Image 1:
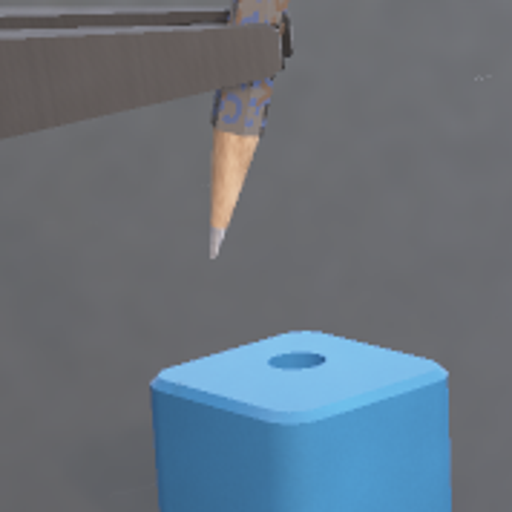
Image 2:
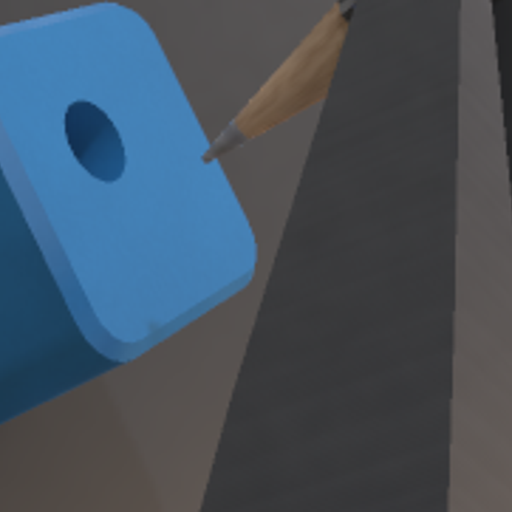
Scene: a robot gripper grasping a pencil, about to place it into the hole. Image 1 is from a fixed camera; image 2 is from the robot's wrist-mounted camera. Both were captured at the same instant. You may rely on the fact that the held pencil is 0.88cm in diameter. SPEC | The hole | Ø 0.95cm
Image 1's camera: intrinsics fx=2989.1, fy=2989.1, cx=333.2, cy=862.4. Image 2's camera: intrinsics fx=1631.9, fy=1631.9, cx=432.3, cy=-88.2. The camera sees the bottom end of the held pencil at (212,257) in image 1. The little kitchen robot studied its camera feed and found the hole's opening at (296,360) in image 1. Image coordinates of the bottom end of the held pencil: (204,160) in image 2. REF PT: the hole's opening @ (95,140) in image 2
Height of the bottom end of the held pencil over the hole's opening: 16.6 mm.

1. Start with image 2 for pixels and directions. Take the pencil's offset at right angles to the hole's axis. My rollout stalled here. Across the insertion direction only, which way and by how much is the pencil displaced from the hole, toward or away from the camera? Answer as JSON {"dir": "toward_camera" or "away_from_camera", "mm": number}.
{"dir": "toward_camera", "mm": 11}
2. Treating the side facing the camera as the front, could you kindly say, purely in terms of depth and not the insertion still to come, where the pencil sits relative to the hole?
In front of it
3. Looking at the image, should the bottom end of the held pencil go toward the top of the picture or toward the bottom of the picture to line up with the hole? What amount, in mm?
Up, 7 mm
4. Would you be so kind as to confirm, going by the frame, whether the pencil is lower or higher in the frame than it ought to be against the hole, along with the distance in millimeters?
Lower, 7 mm
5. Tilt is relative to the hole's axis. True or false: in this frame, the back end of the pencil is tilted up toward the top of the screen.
True
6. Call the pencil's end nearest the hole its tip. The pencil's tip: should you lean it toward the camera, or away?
away
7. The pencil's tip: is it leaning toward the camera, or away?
toward
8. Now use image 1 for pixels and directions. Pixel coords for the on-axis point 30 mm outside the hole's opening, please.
(287,173)
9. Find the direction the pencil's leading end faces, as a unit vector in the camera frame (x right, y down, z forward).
[-0.20, 0.89, 0.41]
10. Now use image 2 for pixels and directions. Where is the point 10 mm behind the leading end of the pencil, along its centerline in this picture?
(282,97)
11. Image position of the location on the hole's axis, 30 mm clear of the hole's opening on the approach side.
(322,15)
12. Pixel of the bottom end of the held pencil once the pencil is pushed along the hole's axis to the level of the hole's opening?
(74,229)
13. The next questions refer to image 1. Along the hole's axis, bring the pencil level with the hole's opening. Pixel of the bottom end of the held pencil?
(219,360)
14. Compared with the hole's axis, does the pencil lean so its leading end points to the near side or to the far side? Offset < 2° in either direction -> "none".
none
